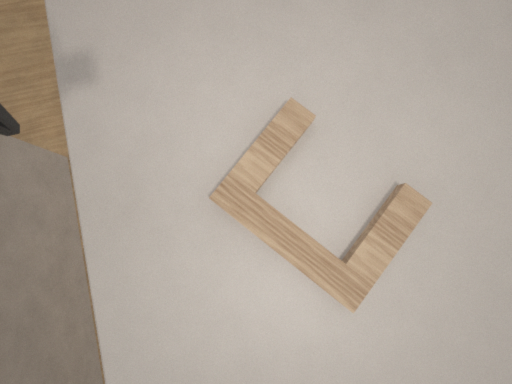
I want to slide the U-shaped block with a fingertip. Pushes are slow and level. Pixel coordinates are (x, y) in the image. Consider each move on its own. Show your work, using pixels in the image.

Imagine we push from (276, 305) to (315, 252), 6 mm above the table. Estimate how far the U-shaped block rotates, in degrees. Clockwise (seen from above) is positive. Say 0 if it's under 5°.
Center of mass: (310, 212)
Looking along the push, its line passes 17 mm right of the center of mass.
Pushing on the right turns it counterclockwise.
Answer: -10

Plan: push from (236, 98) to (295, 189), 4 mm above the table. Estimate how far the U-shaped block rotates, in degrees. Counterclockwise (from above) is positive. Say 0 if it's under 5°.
Center of mass: (310, 212)
Looking along the push, its line passes 1 mm left of the center of mass.
That leaves almost no lever to turn it.
Answer: 0

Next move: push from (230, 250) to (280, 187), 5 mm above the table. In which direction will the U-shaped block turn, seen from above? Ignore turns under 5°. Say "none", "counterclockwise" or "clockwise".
Center of mass: (310, 212)
Looking along the push, its line passes 24 mm left of the center of mass.
Pushing on the left turns it clockwise.
Answer: clockwise

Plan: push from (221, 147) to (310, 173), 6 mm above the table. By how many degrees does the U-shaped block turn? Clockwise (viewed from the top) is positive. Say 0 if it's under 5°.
Center of mass: (310, 212)
Looking along the push, its line passes 24 mm left of the center of mass.
Pushing on the left turns it clockwise.
Answer: 19

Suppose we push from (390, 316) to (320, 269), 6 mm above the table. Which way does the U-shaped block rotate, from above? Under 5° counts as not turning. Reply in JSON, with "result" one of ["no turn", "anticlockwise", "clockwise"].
Center of mass: (310, 212)
Looking along the push, its line passes 25 mm left of the center of mass.
Pushing on the left turns it clockwise.
Answer: {"result": "clockwise"}
